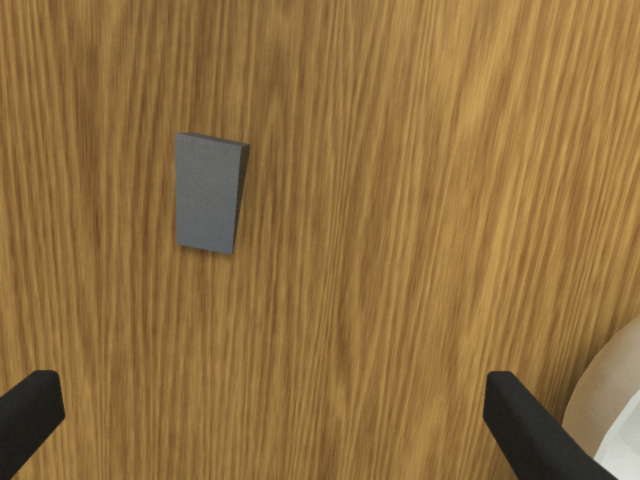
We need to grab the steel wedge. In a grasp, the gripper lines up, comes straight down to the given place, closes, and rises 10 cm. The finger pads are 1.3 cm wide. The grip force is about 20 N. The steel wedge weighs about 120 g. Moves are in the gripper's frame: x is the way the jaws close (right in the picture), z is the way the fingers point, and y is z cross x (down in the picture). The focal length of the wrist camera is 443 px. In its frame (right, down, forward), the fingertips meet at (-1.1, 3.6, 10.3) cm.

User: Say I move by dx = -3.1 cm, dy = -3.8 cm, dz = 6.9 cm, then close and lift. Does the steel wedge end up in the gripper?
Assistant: No
